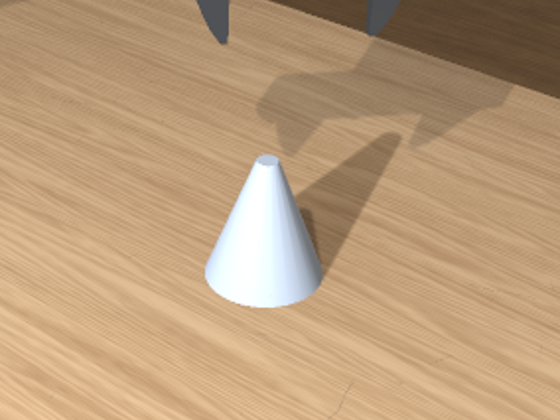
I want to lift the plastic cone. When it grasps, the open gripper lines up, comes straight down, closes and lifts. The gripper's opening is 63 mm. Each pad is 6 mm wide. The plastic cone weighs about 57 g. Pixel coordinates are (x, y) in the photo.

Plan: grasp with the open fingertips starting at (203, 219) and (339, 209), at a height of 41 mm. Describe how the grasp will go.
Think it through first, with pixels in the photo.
Way in: clear.
The fingers overlap it by 8 mm from their tips.
They meet a corner or a slope.
That's too steep for friction to hold.
Answer: It slips out as the fingers close.
